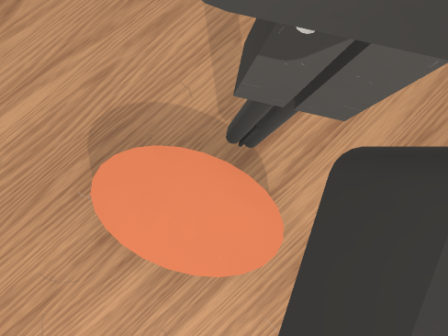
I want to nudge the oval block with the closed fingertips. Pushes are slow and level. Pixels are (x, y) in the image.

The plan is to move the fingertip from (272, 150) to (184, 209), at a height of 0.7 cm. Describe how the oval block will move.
It slides along with almost no turn.
